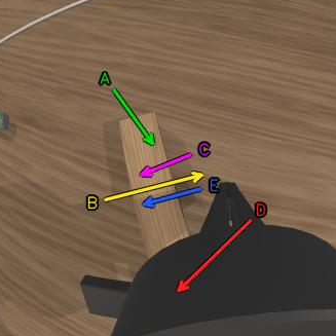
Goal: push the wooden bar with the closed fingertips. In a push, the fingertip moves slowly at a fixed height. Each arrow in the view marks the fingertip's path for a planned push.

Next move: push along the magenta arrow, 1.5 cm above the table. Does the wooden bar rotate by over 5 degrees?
Yes
